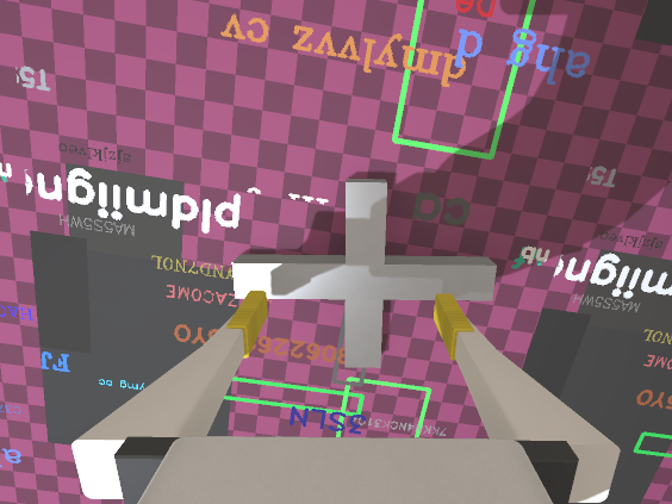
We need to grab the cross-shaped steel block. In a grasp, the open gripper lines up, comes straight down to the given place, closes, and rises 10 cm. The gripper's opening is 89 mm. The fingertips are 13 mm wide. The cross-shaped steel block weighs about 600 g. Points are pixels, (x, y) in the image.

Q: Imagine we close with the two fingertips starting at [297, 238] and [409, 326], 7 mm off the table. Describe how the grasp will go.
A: It's held firmly, and lifts cleanly.
